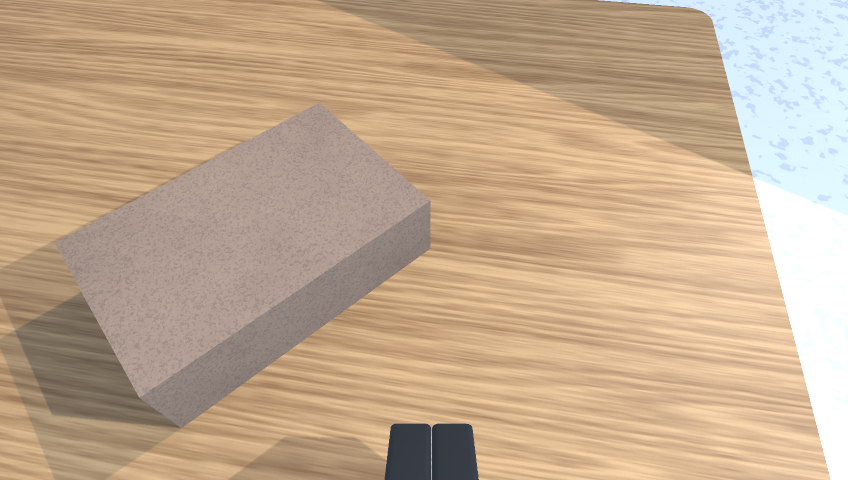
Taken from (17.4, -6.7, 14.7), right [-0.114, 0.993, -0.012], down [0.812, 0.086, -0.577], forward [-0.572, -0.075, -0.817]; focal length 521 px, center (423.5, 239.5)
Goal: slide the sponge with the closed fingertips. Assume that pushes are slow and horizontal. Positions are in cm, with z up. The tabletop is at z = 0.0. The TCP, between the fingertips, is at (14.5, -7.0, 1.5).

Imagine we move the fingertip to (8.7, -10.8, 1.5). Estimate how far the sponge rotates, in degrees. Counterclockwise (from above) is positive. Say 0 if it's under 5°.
18

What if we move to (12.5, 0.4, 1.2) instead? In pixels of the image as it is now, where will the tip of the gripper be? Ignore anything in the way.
(728, 414)

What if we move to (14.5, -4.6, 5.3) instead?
(569, 425)
